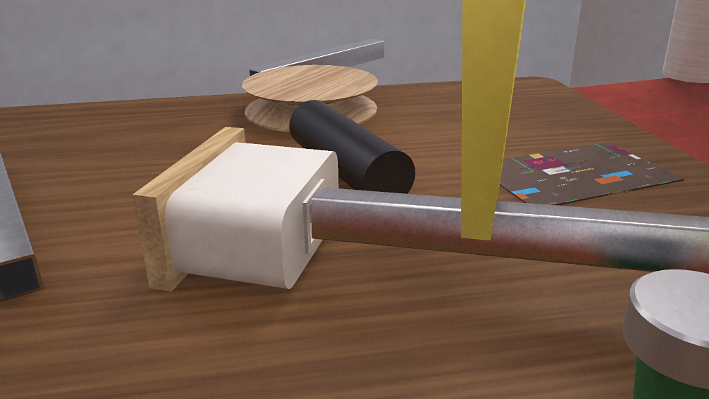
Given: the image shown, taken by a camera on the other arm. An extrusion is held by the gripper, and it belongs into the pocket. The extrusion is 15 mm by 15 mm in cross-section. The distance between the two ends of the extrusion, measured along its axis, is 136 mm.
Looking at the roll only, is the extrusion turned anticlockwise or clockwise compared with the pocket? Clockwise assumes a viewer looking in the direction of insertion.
clockwise
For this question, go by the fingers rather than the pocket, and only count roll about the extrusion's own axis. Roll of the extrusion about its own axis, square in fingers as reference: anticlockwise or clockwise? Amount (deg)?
anticlockwise, 15.5°
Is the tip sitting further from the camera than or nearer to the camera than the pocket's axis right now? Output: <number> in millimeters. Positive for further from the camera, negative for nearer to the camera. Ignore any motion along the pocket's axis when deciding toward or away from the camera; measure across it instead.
-14.3
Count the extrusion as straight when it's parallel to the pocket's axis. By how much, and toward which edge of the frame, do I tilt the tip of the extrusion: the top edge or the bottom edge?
1.8° toward the top edge
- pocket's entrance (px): [316, 216]
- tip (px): [318, 212]
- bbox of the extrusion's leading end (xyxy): [311, 186, 324, 239]
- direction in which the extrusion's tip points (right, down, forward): [-0.97, -0.08, 0.24]
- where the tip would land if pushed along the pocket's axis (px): [305, 210]
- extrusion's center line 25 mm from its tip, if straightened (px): [388, 220]
